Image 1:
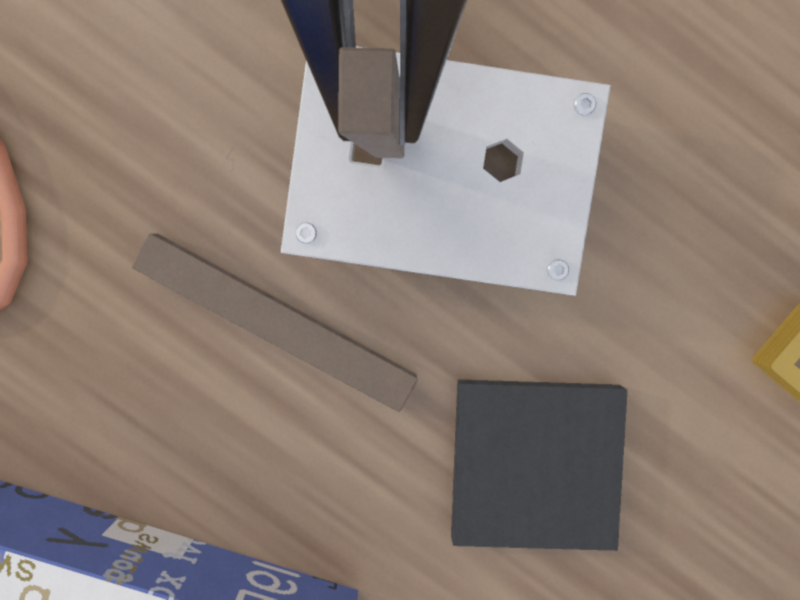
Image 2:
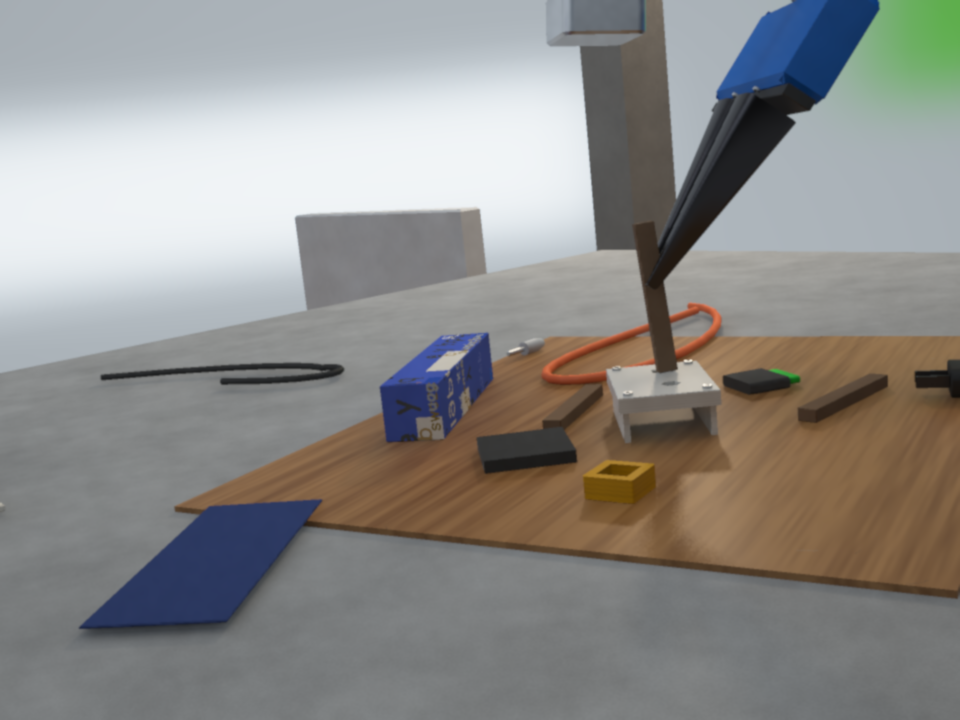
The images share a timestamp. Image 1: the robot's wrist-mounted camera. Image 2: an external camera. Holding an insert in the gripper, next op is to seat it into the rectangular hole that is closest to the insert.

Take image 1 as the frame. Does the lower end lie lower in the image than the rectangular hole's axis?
No
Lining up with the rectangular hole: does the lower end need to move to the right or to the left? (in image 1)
Left
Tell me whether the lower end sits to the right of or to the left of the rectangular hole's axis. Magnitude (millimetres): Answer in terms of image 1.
4.9 mm right
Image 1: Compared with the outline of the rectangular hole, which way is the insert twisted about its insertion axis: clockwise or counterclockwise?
It's twisted counterclockwise.
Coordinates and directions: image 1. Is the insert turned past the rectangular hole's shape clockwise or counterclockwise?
counterclockwise
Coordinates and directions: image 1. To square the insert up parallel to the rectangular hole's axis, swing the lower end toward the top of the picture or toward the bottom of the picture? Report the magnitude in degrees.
5° down
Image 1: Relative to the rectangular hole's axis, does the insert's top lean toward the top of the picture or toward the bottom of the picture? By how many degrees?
5° down
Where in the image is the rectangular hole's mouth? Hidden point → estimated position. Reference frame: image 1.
(369, 140)
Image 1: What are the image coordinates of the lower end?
(390, 135)
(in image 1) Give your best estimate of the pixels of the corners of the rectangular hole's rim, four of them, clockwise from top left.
(357, 115), (387, 119), (381, 165), (350, 160)
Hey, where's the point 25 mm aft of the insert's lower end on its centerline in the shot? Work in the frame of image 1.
(385, 126)
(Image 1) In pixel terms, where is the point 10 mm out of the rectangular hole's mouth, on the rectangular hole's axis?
(367, 133)
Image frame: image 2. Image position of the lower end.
(667, 370)
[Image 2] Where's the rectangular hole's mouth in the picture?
(662, 370)
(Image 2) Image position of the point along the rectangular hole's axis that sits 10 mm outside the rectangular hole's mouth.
(661, 352)
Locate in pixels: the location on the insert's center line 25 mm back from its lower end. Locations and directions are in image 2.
(659, 325)
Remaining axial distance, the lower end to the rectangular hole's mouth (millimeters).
0.6 mm
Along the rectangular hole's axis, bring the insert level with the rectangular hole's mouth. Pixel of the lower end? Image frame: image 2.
(667, 371)
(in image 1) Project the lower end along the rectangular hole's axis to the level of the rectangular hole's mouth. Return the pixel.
(390, 135)
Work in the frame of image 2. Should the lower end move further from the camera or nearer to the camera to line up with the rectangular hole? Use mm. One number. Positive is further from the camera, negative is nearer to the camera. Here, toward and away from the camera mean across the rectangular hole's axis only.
+4.5
